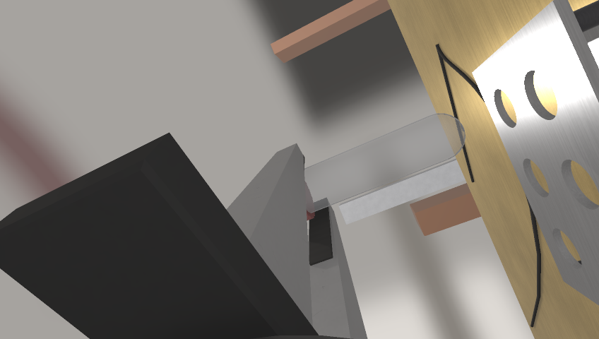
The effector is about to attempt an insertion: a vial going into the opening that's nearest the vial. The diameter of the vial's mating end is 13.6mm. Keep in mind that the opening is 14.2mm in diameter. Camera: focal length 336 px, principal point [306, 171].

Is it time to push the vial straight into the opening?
Yes. It's lined up and straight, so guide it straight in.
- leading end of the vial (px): [462, 127]
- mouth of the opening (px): [539, 95]
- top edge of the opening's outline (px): [528, 71]
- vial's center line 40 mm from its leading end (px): [331, 181]
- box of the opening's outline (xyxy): [524, 70, 557, 120]
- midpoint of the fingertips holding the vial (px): [306, 181]
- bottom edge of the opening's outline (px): [550, 119]
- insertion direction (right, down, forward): [0.90, -0.38, -0.21]
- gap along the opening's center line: 21 mm
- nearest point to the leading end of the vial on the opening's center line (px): [462, 127]
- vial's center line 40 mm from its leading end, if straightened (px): [331, 181]
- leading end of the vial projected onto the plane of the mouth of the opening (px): [539, 96]
